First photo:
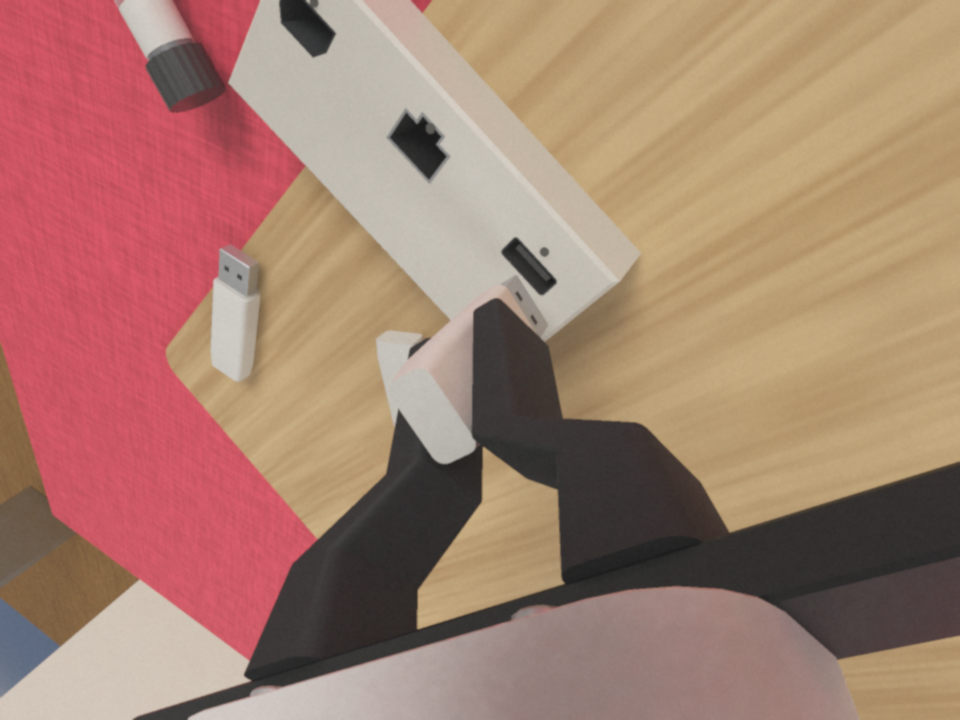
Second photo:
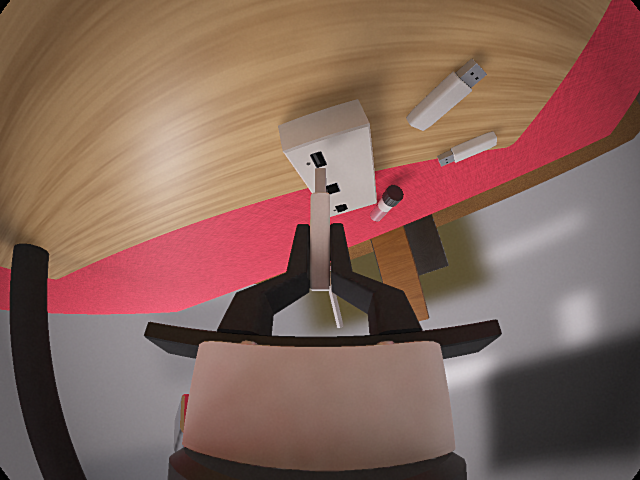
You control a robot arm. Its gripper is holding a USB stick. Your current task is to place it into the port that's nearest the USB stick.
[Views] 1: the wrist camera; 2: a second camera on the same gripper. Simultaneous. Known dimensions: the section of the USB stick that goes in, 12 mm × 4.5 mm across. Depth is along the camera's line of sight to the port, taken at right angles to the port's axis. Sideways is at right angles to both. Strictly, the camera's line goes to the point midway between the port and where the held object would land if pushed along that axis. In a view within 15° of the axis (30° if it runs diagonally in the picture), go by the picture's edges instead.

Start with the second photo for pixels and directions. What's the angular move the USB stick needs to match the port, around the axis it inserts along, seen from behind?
12 degrees counterclockwise
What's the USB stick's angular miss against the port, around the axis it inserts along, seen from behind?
12 degrees clockwise
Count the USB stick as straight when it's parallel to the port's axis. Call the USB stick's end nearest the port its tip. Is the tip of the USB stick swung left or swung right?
It's swung right.
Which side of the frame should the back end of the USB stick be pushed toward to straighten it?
Right
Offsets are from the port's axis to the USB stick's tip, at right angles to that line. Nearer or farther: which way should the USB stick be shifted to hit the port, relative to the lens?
Farther
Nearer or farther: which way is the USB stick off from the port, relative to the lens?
Nearer
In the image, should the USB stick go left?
No
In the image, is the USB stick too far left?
Yes
